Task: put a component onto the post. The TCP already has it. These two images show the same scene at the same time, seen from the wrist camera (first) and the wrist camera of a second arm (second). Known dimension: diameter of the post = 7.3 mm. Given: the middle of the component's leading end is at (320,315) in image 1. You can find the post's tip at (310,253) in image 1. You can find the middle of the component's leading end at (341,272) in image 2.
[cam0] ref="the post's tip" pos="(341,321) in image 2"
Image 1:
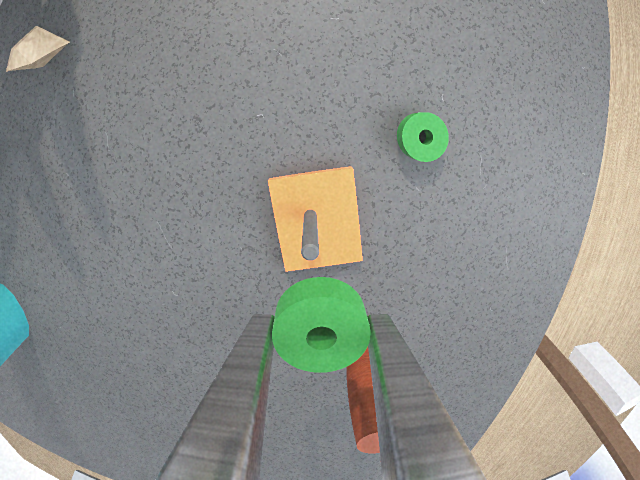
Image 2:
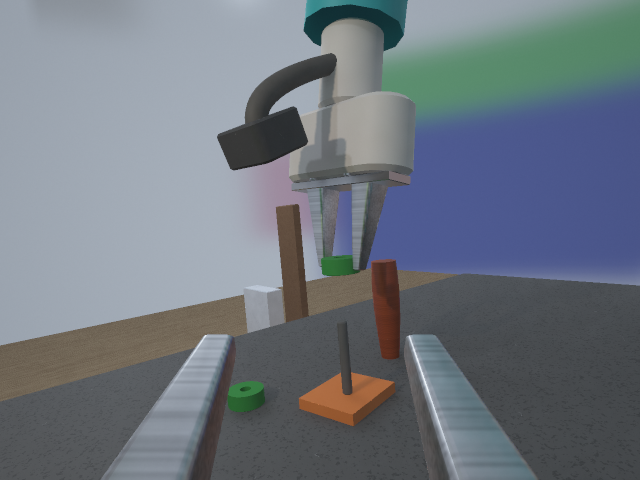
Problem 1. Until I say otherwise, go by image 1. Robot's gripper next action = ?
Move the component 3.0 mm left and 6.5 mm closer to the camera. Then guide it straight on.
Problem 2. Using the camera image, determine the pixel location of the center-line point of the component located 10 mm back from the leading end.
(321,336)
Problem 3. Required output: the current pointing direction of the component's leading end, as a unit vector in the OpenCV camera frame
[-0.03, -0.37, 0.93]
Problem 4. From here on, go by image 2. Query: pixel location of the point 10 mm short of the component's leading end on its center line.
(340,258)
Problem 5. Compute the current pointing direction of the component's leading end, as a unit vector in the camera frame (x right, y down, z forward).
[0.08, 0.99, 0.06]
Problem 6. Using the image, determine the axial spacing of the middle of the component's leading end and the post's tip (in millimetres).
33.2 mm
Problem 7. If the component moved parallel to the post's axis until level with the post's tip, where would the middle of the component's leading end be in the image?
(344,318)
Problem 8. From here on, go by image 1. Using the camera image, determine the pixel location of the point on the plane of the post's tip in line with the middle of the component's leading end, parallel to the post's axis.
(317,267)
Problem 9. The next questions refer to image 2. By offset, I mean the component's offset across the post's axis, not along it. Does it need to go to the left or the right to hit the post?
left
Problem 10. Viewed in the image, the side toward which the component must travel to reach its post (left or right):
Left
